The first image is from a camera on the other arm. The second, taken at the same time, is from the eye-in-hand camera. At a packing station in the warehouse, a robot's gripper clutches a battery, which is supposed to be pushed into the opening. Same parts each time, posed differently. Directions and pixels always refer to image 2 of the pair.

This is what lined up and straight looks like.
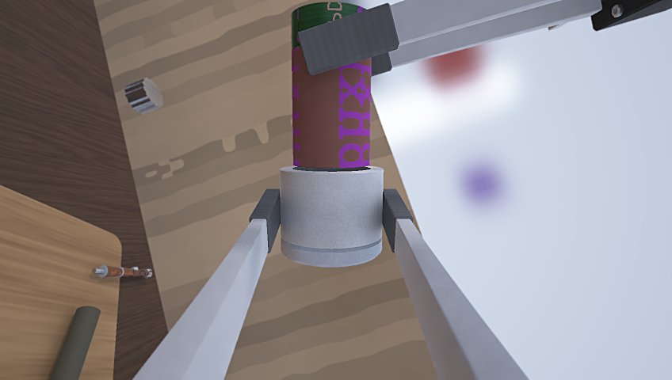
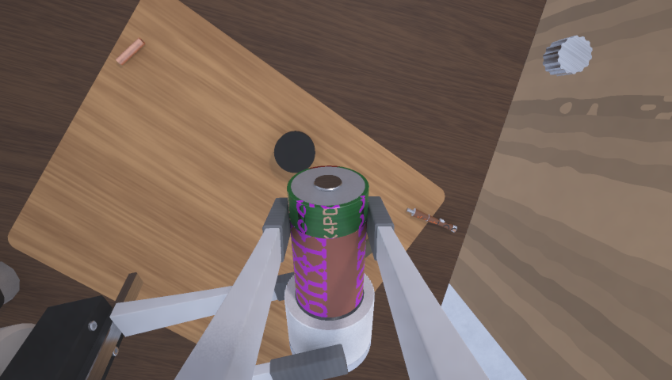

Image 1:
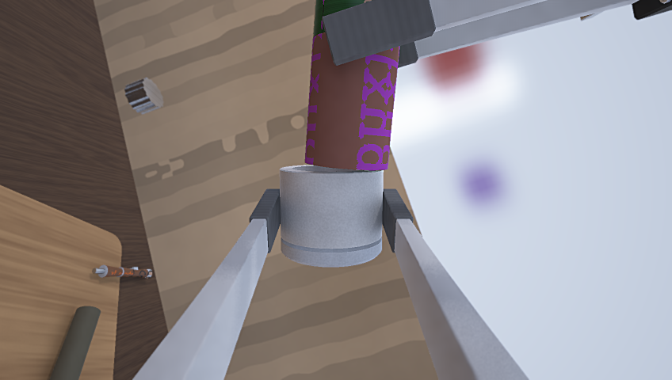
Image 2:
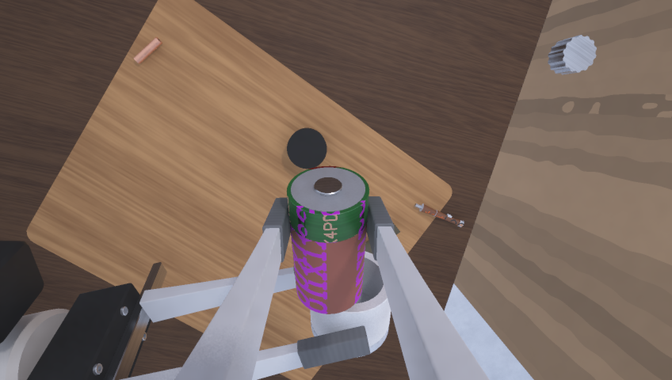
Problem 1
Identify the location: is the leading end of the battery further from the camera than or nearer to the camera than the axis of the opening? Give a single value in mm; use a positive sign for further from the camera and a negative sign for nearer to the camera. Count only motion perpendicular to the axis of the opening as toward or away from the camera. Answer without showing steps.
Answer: -7.6
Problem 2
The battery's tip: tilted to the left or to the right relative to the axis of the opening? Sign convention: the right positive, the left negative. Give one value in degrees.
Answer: 0

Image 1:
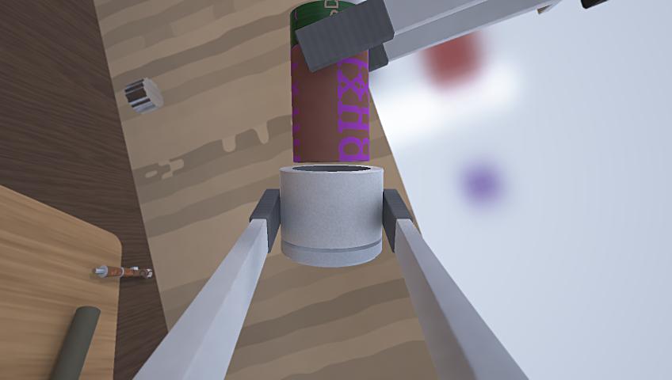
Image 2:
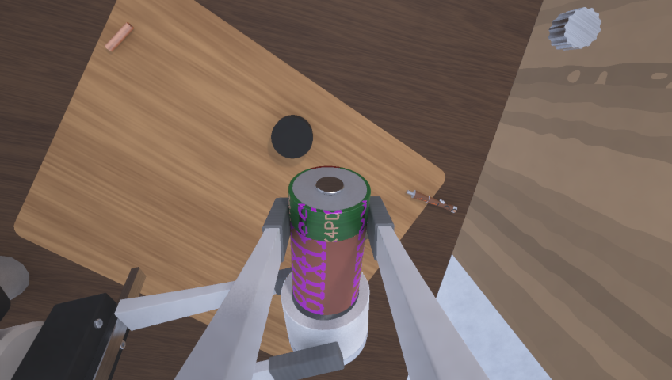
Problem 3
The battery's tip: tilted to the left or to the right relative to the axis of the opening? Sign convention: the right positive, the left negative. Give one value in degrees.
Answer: -4

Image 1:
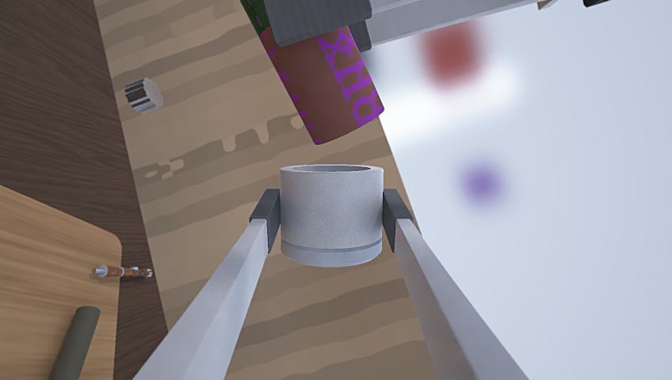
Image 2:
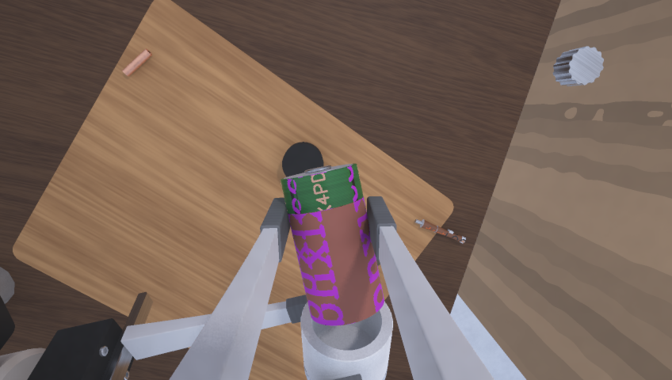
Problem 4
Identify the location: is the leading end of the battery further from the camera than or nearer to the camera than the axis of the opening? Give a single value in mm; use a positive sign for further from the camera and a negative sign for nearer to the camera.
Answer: -7.7
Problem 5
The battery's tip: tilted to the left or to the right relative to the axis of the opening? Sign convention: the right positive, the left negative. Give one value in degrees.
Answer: +13

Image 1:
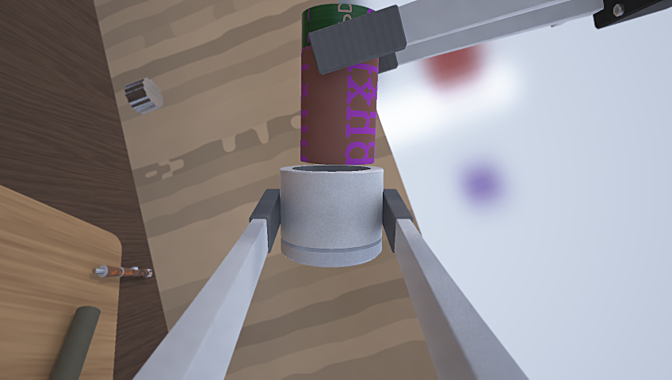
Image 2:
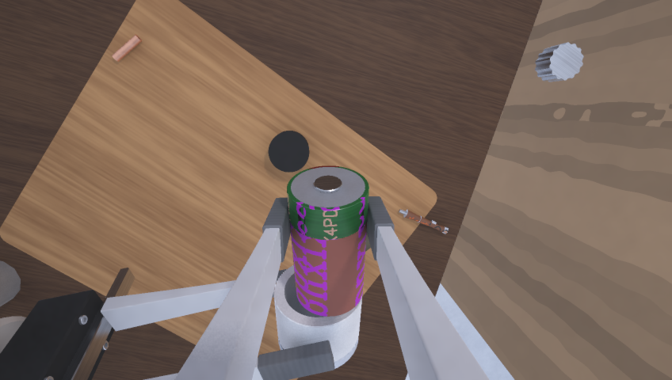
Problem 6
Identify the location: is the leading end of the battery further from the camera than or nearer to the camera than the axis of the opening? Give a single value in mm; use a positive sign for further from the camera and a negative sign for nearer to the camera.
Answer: -2.0
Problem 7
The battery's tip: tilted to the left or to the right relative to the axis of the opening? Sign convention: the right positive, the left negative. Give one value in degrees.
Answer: +1
